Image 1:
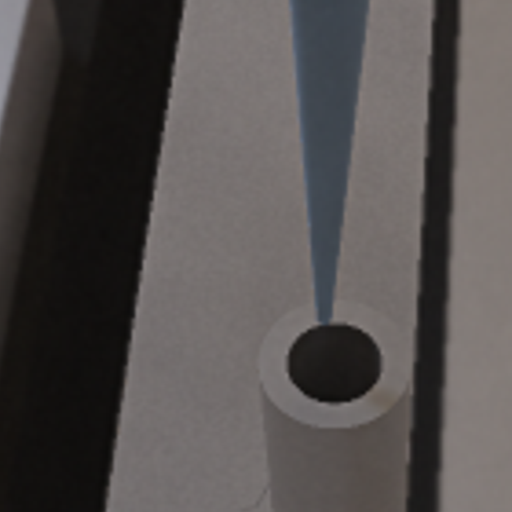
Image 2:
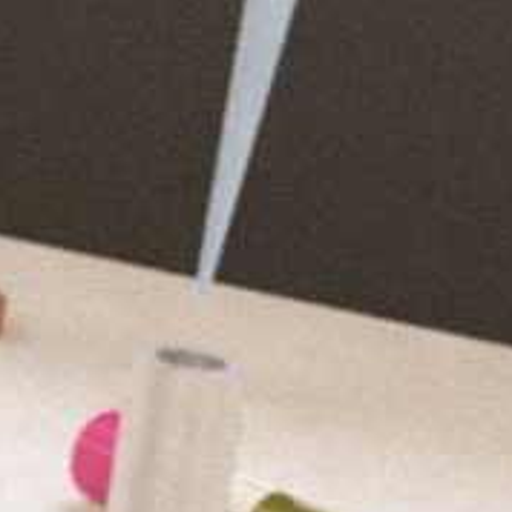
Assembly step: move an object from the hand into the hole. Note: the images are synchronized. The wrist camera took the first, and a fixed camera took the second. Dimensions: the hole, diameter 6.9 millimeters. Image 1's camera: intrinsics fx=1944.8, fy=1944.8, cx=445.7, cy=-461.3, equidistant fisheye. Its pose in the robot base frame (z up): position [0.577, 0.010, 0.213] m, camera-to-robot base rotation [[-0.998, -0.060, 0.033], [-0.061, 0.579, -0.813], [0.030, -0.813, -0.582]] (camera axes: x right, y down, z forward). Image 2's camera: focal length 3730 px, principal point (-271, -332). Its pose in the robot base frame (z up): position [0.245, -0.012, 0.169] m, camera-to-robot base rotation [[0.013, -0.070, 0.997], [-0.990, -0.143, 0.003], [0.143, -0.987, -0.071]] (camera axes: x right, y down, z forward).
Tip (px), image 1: (324, 318)
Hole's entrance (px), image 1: (334, 363)
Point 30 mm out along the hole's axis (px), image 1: (328, 117)
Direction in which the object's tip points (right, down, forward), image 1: [-0.05, 0.85, 0.52]
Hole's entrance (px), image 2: (191, 359)
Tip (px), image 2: (201, 293)
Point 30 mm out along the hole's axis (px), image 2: (241, 43)
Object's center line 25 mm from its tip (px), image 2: (262, 34)
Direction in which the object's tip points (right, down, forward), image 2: [-0.21, 0.97, 0.09]
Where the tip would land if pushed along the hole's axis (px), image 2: (190, 358)
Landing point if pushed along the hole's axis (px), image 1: (325, 362)
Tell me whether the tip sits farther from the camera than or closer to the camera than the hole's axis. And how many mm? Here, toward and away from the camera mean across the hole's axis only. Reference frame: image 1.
Farther, 0.1 mm
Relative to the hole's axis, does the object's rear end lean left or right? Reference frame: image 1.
Right
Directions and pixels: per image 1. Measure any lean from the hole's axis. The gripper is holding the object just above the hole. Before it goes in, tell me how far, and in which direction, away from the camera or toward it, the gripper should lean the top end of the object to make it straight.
4 degrees, toward the camera
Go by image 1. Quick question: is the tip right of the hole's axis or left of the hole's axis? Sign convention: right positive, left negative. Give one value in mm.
-0.6
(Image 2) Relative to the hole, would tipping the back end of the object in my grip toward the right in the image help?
No
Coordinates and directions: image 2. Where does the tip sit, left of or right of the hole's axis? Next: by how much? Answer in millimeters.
Left, 0.1 mm
